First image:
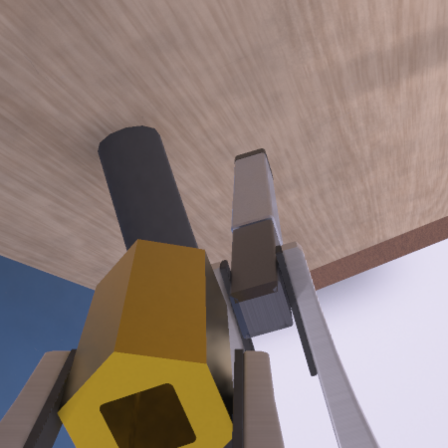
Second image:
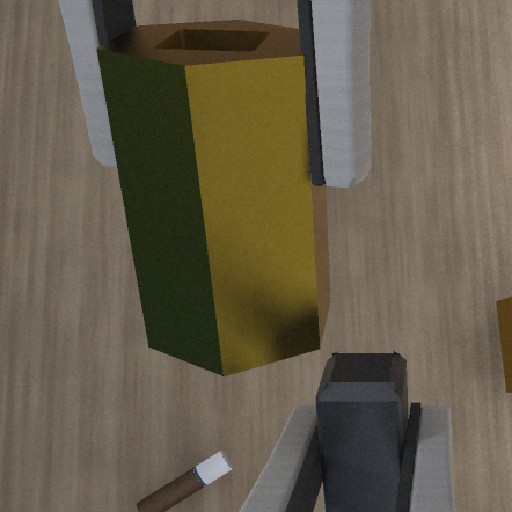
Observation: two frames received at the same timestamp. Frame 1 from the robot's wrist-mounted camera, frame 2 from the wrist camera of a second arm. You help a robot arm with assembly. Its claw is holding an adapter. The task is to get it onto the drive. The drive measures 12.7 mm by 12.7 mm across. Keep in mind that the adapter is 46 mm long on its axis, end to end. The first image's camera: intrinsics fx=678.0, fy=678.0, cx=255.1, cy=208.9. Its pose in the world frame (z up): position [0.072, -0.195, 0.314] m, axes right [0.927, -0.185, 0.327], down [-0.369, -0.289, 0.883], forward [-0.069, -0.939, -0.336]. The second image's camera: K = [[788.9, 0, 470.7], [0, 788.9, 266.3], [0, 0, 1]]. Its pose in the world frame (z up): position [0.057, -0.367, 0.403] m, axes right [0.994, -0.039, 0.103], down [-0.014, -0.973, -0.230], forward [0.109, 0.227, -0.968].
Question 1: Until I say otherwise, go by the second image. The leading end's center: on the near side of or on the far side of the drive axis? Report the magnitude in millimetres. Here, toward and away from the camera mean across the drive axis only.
far side, 16.3 mm
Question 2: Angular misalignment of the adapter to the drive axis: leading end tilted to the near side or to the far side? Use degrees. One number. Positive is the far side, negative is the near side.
5
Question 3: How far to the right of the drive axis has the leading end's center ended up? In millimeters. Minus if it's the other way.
-17.4
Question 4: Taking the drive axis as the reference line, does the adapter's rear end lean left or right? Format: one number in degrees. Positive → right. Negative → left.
1
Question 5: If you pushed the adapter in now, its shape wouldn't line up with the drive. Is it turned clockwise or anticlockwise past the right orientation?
It's turned anticlockwise past it.
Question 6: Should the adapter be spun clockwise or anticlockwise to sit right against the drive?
clockwise
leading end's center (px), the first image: (162, 294)
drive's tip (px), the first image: (261, 313)
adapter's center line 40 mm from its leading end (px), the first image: (151, 401)
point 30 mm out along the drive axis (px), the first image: (265, 381)
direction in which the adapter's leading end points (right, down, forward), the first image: [-0.08, -0.36, 0.93]
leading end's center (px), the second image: (245, 324)
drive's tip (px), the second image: (362, 367)
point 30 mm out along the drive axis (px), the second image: (350, 176)
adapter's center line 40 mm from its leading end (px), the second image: (219, 83)
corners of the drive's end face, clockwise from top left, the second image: (332, 350), (399, 350), (394, 385), (322, 385)
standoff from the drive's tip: 1.4 mm
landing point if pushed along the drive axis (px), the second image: (246, 331)
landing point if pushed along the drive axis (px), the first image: (163, 292)
